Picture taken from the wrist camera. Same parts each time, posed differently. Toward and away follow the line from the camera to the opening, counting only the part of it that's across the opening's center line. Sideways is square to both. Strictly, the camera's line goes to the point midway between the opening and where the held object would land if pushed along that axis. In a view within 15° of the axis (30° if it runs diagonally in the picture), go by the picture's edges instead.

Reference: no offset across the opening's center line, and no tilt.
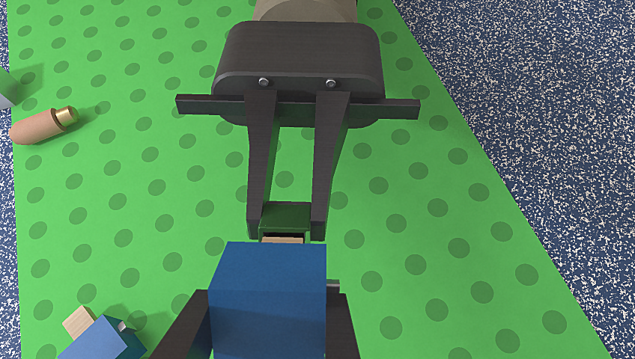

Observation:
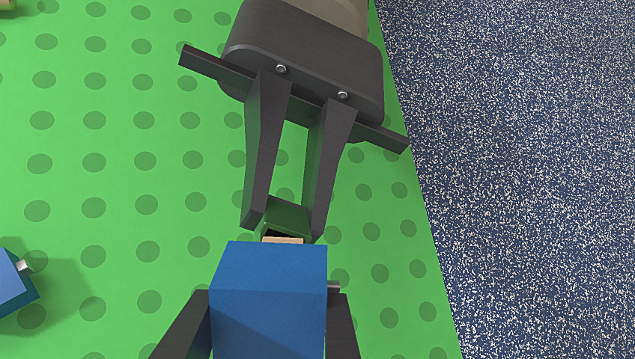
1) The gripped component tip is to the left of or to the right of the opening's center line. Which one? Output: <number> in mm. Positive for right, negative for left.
0.0
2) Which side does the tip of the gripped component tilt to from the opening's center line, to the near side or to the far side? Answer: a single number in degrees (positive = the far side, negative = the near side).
4
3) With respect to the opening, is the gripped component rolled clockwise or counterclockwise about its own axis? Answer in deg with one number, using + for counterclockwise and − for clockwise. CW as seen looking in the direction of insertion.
22
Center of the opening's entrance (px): [282, 243]
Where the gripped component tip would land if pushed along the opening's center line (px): [282, 242]

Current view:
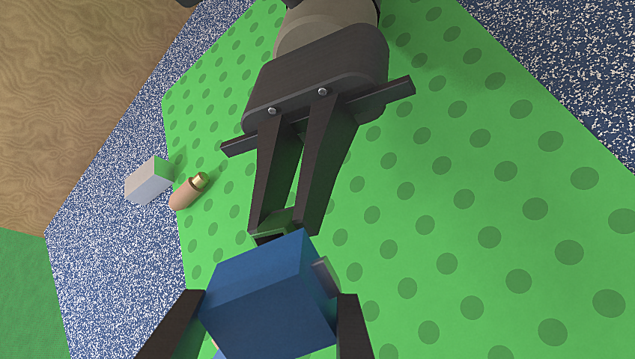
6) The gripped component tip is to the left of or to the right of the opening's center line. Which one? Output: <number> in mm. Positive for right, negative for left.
4.1
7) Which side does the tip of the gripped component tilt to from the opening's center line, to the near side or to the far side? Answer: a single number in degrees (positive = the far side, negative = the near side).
13
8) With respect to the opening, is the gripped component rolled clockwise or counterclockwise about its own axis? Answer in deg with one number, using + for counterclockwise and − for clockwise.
2
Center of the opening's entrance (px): [272, 243]
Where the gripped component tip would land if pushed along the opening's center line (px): [304, 219]

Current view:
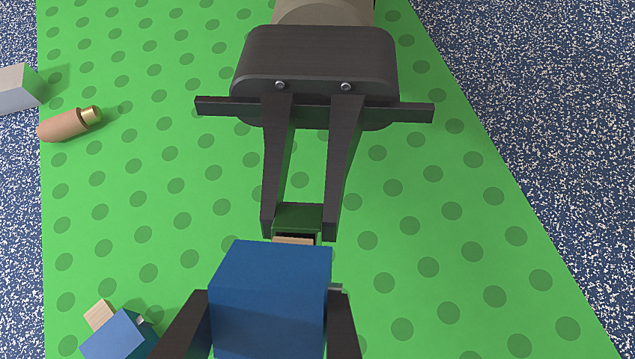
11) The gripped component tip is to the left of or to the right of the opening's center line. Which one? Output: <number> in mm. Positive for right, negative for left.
-0.5
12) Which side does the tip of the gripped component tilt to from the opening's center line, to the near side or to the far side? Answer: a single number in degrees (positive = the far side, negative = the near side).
-1
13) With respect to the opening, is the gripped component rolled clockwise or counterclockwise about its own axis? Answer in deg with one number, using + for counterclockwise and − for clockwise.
0
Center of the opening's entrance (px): [295, 242]
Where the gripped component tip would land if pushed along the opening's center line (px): [295, 237]

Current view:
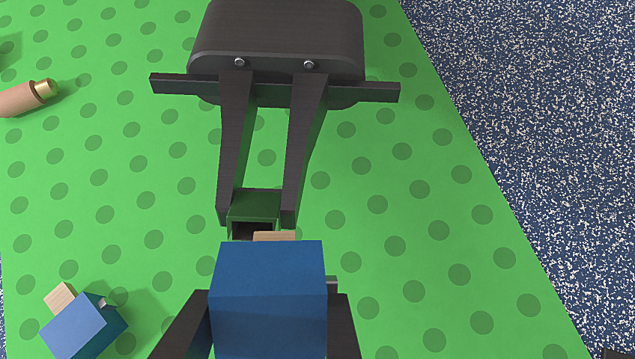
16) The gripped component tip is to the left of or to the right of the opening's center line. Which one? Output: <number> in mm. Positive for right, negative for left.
8.9
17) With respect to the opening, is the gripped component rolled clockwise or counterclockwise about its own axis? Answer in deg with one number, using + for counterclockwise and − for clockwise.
1
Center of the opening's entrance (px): [252, 231]
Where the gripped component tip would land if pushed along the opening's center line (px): [275, 234]

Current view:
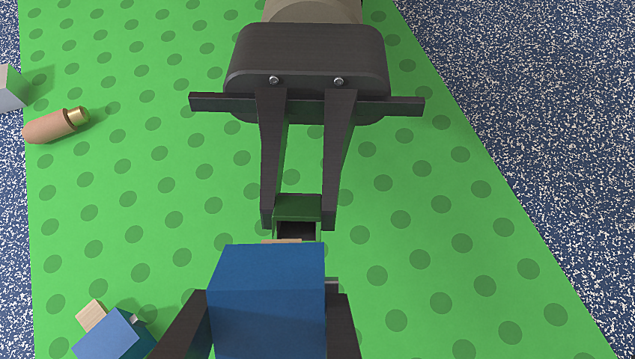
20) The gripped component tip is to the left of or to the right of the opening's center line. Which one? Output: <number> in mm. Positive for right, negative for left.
-4.2
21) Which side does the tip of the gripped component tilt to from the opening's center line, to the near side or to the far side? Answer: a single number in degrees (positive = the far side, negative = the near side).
1
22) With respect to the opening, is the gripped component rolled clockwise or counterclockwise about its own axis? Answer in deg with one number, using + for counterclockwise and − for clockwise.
3
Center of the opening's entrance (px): [296, 230]
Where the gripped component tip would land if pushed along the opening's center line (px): [285, 233]

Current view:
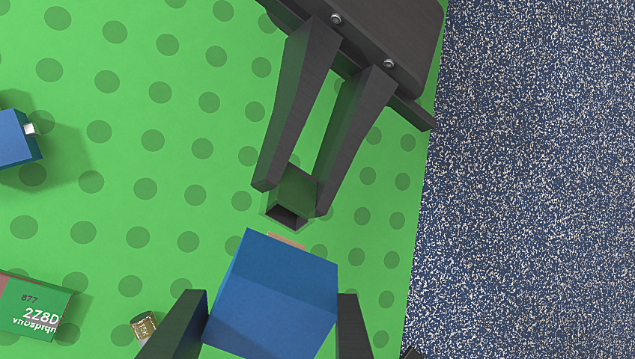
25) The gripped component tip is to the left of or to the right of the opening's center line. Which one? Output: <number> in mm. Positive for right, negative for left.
0.0
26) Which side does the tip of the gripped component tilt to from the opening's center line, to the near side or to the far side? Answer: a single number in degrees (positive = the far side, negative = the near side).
22
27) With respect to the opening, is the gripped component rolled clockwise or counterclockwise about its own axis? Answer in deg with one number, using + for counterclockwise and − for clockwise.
16
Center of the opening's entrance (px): [286, 217]
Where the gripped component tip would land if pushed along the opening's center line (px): [286, 217]

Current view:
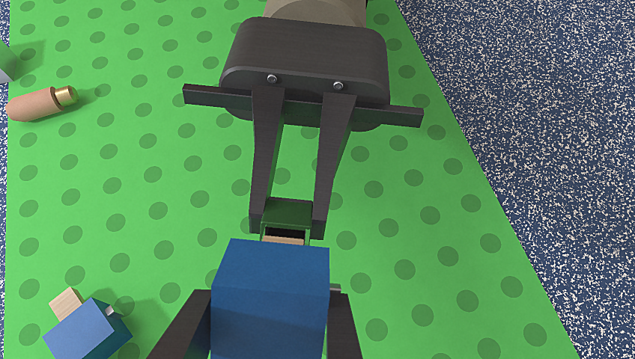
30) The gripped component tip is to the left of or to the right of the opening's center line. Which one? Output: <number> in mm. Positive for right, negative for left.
-0.1
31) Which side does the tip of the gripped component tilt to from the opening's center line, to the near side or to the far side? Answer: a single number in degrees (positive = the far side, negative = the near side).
0
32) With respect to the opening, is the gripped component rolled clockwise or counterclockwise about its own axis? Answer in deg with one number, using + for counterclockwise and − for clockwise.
0
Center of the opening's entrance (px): [284, 238]
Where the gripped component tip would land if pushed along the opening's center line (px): [284, 238]
